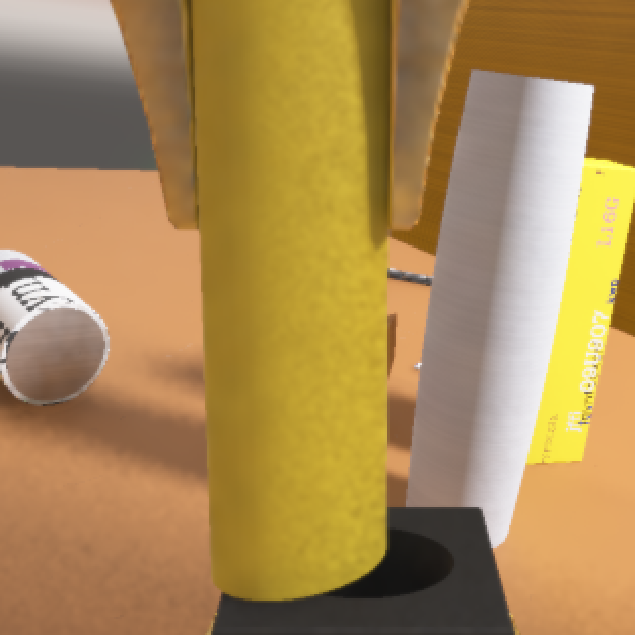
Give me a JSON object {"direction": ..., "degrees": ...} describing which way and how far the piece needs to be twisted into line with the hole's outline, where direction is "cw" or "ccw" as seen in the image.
{"direction": "cw", "degrees": 25}
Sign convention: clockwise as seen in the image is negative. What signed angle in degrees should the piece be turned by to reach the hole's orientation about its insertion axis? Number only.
-25
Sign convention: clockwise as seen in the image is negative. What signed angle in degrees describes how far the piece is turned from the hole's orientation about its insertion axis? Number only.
25
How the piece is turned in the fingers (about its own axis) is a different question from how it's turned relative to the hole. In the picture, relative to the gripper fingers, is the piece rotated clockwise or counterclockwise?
It's rotated counterclockwise.
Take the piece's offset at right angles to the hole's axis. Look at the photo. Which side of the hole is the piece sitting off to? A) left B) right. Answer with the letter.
A
